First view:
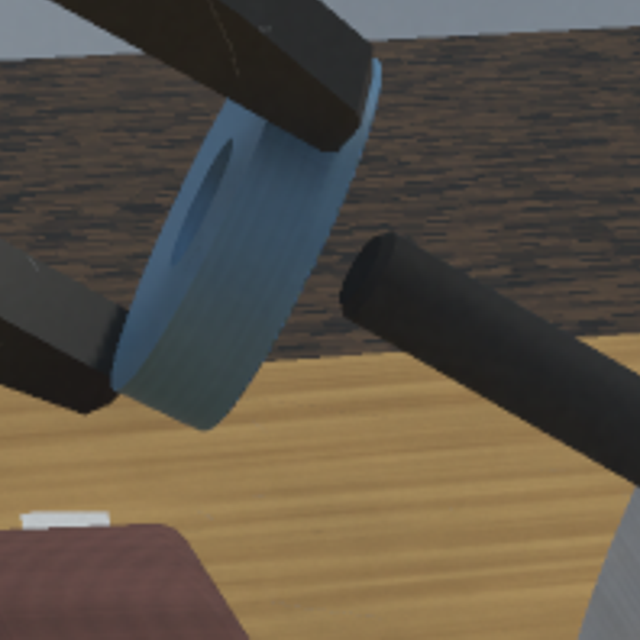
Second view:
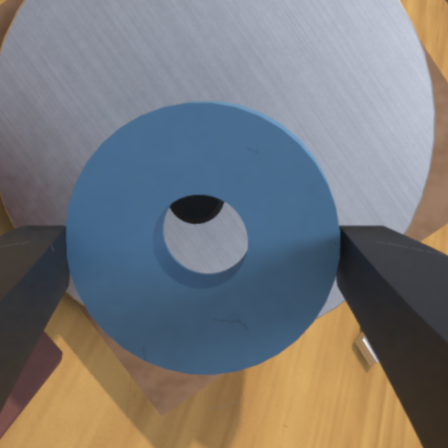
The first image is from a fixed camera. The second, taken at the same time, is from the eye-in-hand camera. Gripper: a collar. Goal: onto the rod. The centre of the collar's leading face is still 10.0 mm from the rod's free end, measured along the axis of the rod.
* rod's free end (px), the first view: (360, 269)
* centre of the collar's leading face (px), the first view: (290, 245)
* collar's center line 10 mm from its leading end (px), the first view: (213, 208)
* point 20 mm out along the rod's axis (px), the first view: (216, 186)
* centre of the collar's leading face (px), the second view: (207, 229)
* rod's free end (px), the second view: (195, 196)
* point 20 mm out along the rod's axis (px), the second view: (194, 214)
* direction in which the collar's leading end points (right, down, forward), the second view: [0.12, -0.14, 0.98]
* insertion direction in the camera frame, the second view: [0.00, -0.16, 0.99]
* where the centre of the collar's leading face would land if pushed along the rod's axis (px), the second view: (207, 220)
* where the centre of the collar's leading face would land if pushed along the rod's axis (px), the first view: (362, 286)
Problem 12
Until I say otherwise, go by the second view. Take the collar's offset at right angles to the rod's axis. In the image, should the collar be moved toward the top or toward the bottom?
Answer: Top
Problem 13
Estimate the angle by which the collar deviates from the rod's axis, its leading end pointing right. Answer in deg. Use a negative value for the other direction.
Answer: 7
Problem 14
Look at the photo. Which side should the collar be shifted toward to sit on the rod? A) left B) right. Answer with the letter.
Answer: A
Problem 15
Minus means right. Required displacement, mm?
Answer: 2.2 mm
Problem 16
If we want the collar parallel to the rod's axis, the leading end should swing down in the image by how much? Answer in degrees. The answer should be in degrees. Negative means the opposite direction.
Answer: -1
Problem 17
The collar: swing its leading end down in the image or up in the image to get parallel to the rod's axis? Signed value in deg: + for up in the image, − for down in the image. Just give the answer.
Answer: 1
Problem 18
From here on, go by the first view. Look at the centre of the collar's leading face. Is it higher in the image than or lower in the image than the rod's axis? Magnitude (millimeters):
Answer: 1.6 mm lower
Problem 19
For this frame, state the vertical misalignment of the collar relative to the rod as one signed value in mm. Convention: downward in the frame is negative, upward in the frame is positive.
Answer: -1.6 mm
